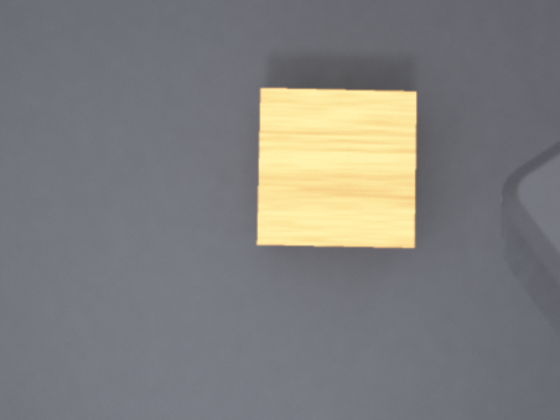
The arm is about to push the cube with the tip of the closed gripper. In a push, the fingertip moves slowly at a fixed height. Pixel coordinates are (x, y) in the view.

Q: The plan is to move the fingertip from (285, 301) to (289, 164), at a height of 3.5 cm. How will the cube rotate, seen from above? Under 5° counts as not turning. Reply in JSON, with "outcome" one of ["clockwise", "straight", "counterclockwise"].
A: {"outcome": "clockwise"}
